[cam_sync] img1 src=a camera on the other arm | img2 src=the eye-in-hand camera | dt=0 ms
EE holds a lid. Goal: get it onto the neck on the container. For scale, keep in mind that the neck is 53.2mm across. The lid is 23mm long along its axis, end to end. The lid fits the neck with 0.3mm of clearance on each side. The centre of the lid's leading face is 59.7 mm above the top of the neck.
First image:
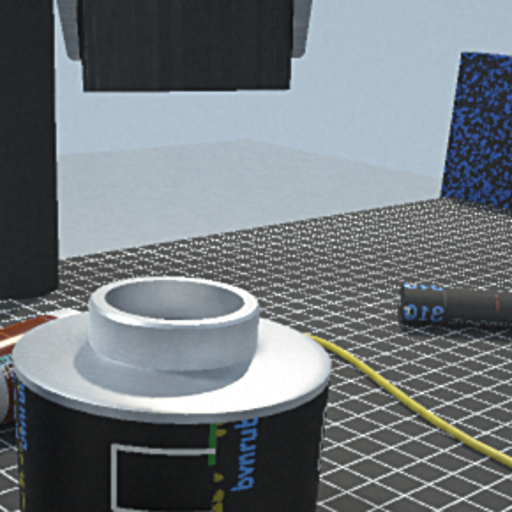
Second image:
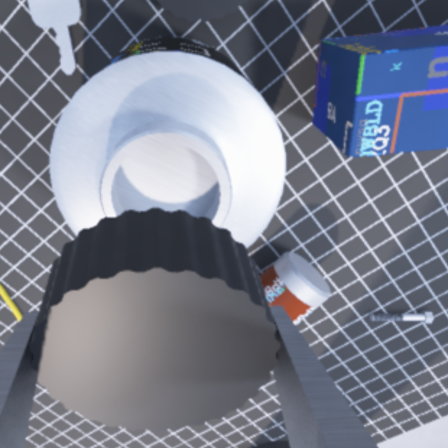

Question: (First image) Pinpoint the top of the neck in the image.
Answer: [175, 299]
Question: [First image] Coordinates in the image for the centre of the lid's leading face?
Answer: [187, 91]
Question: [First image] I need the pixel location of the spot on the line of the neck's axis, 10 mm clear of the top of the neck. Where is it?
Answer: [175, 267]
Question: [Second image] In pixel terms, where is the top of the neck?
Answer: [165, 197]
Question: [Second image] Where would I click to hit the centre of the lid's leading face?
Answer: [154, 298]
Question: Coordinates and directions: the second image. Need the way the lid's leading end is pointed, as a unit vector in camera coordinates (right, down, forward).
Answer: [-0.03, -0.61, 0.79]
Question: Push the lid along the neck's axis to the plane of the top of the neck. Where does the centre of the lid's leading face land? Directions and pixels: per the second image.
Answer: [161, 208]
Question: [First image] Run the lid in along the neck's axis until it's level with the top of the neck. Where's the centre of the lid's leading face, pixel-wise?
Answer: [180, 294]
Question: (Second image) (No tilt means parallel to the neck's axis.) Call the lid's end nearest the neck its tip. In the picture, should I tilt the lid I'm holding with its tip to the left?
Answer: No
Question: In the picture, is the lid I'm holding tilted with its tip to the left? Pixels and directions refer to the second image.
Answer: Yes
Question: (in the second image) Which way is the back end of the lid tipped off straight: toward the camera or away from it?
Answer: The back end is tipped away from the camera.
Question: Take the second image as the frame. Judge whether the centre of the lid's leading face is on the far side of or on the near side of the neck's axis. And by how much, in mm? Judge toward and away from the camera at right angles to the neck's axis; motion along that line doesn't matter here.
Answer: 4.8 mm to the far side
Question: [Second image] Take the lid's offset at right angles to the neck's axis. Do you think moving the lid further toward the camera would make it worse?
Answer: No
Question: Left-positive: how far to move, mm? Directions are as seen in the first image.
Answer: 1.8 mm
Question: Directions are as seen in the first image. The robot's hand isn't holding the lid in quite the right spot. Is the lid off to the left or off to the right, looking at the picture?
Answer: It's off to the right.
